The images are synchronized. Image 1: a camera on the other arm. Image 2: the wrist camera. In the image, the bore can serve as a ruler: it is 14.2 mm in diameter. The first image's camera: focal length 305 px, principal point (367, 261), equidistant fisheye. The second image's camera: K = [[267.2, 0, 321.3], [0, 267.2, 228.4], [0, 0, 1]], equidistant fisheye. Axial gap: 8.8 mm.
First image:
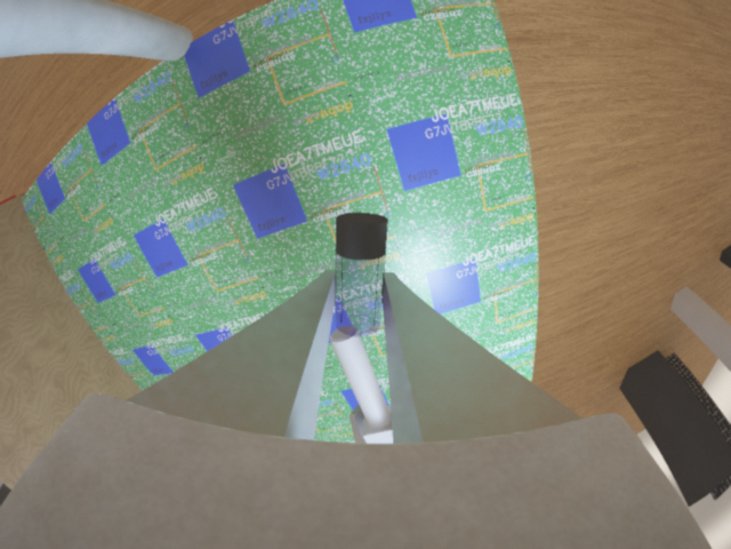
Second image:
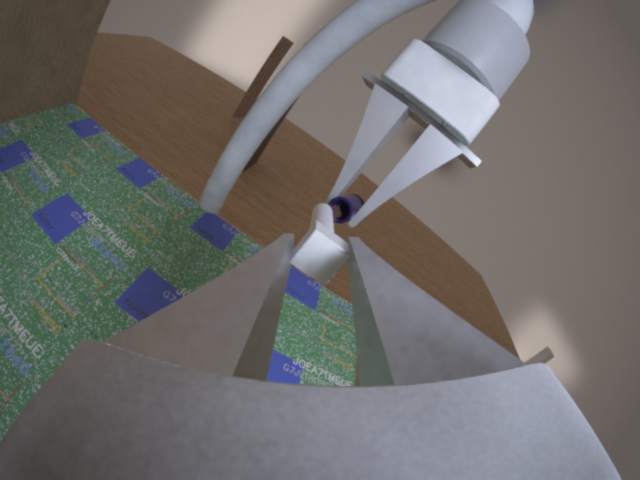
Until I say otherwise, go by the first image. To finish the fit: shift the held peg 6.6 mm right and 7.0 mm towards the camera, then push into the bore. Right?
Not yet. Tilt the held peg's rear end 20 deg left and 5 deg away from the camera, pivoting on its tip. Then make that move, and push it straight in.
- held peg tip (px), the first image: (342, 332)
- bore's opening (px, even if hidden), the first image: (357, 324)
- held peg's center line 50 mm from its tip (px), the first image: (374, 407)
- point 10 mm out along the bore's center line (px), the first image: (357, 343)
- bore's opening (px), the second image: (339, 210)
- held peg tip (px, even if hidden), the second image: (322, 212)
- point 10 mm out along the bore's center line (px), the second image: (335, 211)
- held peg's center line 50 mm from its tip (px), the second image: (321, 239)
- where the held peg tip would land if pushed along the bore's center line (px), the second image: (326, 211)
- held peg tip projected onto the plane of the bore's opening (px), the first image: (342, 315)
